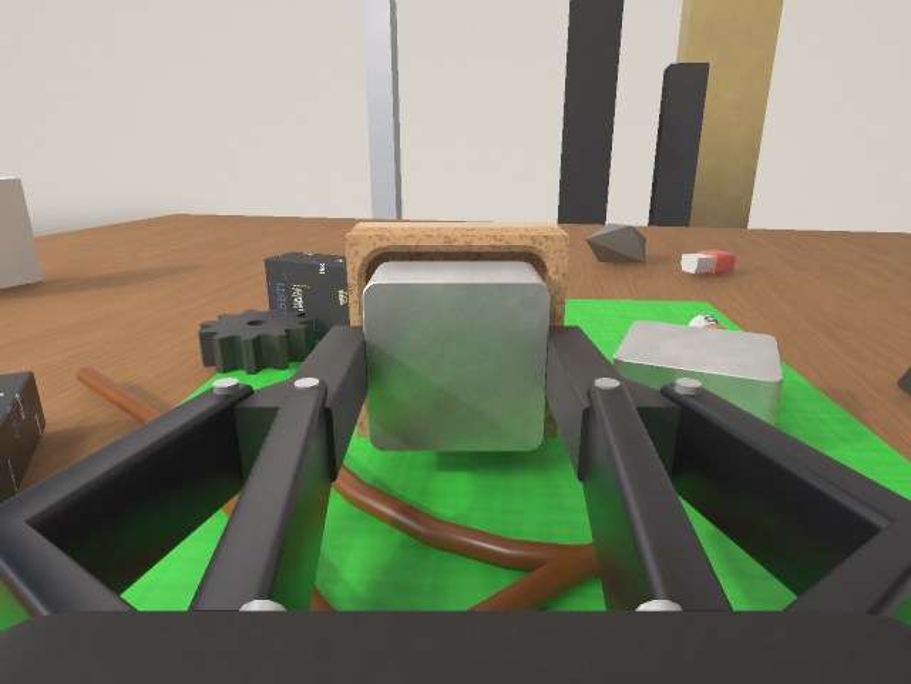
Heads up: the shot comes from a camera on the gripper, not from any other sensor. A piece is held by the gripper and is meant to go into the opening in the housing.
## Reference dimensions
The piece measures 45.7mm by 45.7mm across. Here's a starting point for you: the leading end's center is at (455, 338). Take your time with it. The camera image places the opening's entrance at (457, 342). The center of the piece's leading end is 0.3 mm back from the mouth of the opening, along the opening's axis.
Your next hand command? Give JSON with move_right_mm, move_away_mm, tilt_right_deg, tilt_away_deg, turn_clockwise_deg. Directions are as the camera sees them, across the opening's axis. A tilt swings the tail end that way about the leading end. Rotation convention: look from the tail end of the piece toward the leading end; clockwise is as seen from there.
{"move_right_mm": 0.4, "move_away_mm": 1.2, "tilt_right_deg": 0, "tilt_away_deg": 0, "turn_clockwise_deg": 0}

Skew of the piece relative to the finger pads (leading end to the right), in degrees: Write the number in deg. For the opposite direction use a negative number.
0
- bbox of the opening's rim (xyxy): [362, 252, 551, 423]
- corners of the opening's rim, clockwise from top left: (362, 252), (551, 252), (542, 423), (371, 423)
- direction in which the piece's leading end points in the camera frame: [0.00, -0.32, 0.95]
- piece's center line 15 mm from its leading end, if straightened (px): (456, 355)
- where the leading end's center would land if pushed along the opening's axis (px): (455, 338)
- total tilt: 0 degrees
